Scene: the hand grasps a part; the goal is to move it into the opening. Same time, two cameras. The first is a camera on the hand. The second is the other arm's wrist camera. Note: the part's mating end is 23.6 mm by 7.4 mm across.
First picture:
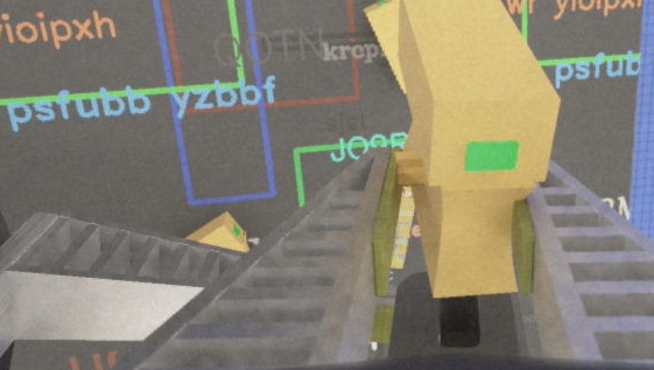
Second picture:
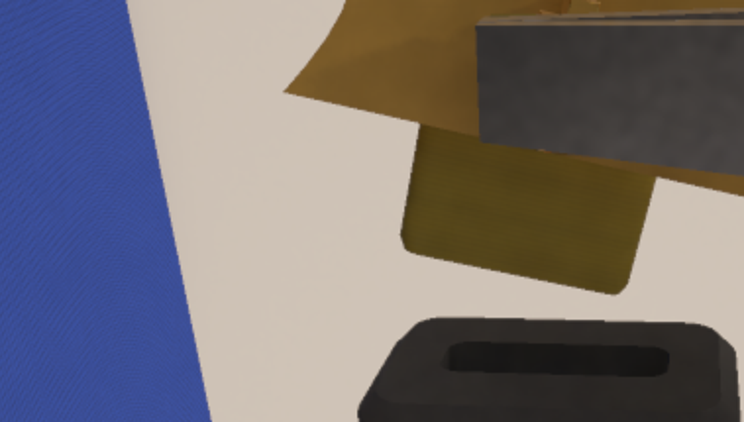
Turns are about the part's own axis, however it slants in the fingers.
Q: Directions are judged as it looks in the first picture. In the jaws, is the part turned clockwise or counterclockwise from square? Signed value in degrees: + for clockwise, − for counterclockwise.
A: -9
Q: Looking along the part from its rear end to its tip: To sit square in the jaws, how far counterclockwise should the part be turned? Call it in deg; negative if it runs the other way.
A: -9
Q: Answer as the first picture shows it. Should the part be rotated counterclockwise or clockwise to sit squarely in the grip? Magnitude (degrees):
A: 9° clockwise
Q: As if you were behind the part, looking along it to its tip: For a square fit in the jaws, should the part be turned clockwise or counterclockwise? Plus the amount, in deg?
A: 9° clockwise
